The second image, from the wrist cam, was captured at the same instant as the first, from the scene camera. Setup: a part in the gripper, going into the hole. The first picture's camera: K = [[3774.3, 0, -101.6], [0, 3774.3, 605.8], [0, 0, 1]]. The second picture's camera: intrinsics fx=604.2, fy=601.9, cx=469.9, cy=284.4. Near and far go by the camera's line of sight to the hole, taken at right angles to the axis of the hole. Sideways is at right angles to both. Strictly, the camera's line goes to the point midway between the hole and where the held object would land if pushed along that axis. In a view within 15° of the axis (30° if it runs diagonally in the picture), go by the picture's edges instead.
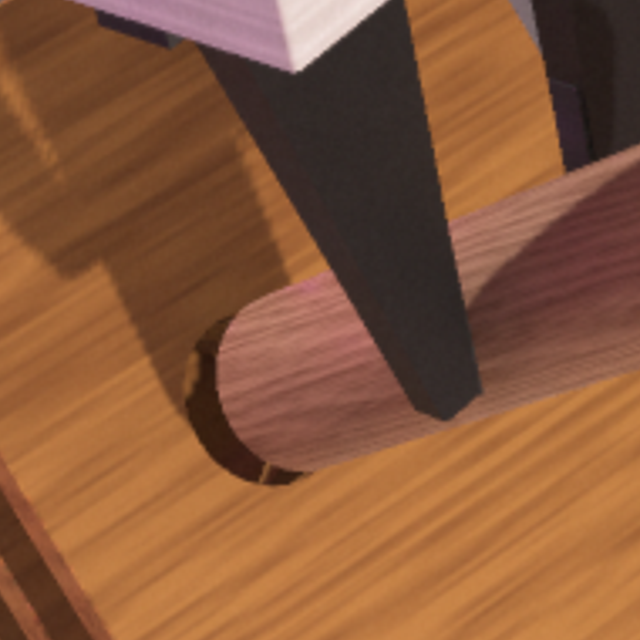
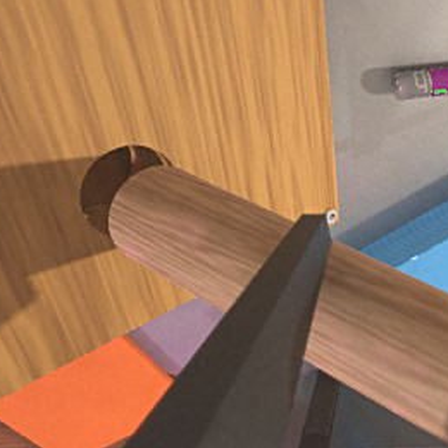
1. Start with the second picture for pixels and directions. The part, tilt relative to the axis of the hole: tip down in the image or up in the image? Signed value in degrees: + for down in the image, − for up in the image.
+3
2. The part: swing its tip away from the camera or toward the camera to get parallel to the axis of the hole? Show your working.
Tip at [154, 211]
50 mm back along its center line: [292, 284]
If it were straight, that would be at [283, 290]
The difference has a component of 4.1 px away from the camera
At about 3.01 px/mm, that's 4.1 / 3.01 = 1.4 mm
Its rear end leans asin(1.4 / 50) = 2° that way, so its tip points toward the camera
Final answer: Away
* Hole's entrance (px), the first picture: [264, 398]
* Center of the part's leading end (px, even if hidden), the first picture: [289, 384]
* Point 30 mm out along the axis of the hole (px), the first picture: [366, 350]
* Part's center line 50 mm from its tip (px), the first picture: [482, 315]
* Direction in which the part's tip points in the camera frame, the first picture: [-0.41, 0.13, 0.90]
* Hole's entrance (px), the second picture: [132, 193]
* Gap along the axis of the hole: 10.2 mm
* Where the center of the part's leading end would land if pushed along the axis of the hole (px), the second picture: [132, 198]
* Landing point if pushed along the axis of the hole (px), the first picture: [255, 400]
